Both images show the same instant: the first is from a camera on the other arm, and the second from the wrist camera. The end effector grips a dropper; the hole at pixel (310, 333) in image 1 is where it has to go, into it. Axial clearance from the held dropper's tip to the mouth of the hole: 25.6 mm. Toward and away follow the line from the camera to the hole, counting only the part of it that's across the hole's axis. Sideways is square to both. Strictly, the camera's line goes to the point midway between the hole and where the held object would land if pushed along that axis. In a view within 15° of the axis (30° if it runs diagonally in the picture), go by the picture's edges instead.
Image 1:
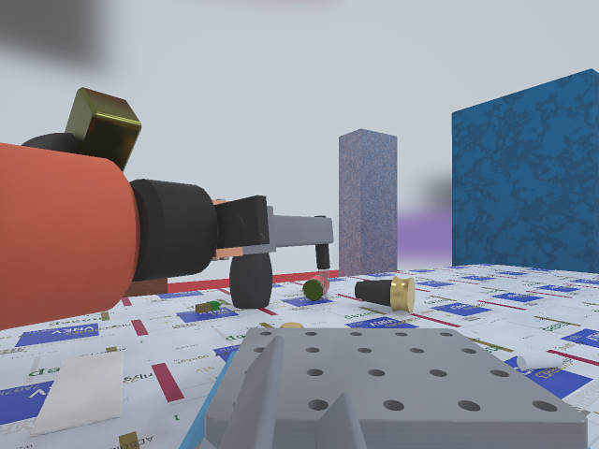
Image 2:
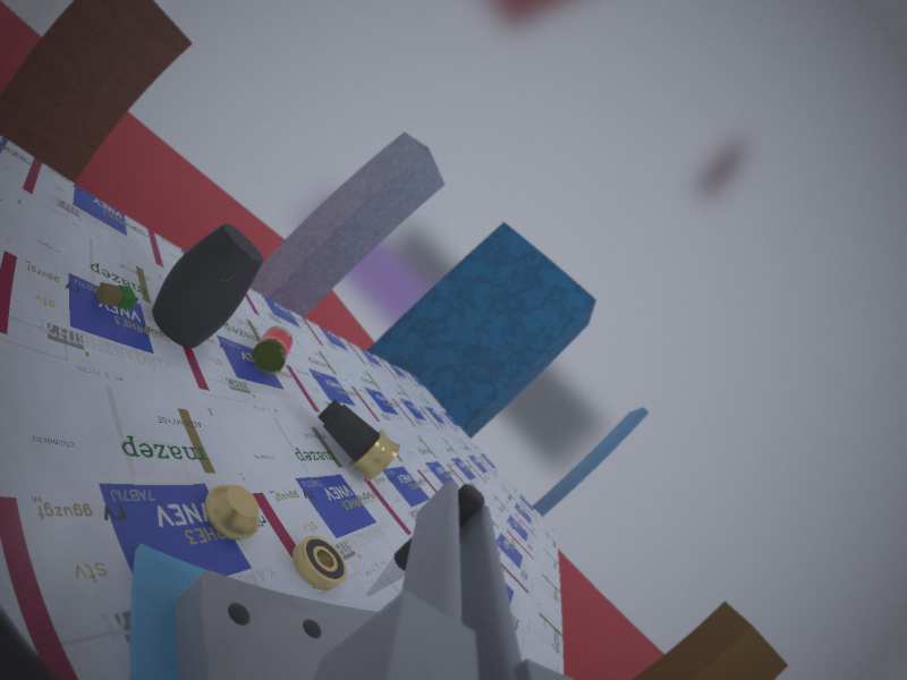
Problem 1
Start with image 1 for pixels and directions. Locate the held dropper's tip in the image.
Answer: [325, 298]

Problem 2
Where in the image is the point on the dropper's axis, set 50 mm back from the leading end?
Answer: [320, 233]

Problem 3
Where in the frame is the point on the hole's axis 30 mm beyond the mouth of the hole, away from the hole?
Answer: [311, 294]

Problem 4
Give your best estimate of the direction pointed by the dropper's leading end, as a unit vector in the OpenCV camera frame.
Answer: [0.07, 1.00, -0.07]

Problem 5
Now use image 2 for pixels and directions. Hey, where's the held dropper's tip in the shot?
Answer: [368, 594]

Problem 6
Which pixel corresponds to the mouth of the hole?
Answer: [312, 628]

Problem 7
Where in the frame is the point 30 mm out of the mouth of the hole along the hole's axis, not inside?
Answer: [358, 597]

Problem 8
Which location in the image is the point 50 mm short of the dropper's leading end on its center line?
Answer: [449, 518]

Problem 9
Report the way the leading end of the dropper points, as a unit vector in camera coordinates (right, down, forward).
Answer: [-0.66, 0.75, 0.00]

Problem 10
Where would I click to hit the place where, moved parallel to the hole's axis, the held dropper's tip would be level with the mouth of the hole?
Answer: [330, 620]

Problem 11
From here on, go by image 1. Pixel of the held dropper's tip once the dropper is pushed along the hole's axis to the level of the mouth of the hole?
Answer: [325, 331]

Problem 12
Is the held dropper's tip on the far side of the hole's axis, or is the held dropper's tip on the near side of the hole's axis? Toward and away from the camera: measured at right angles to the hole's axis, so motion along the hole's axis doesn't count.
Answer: far side

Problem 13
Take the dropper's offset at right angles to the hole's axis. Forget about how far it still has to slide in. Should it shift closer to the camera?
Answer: Yes

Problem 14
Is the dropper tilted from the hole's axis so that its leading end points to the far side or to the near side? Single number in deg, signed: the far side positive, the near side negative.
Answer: -3

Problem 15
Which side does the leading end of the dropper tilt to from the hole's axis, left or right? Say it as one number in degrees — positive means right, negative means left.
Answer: 5

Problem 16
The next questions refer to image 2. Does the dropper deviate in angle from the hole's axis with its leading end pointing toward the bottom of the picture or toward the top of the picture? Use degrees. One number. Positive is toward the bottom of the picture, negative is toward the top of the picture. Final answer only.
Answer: 5

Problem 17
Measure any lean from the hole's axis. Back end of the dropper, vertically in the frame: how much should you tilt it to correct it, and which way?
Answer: 5°, down
